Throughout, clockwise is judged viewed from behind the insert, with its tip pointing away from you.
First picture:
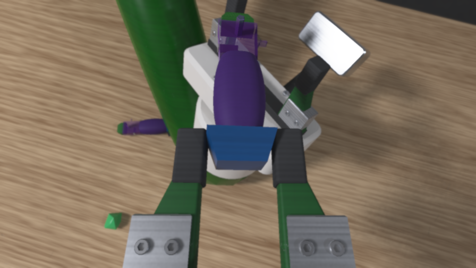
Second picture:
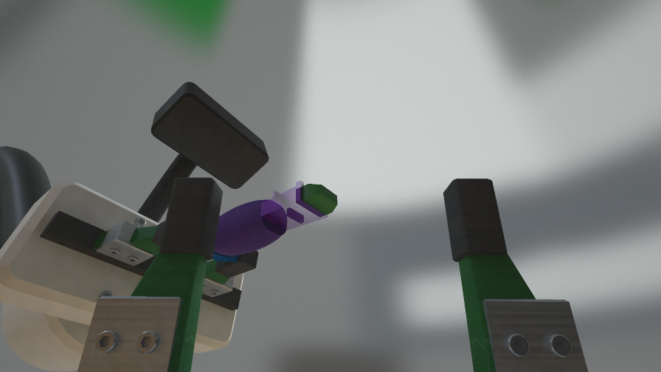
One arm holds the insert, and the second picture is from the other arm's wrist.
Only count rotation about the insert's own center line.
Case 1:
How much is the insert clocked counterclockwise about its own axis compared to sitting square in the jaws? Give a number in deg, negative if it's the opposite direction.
-7.4
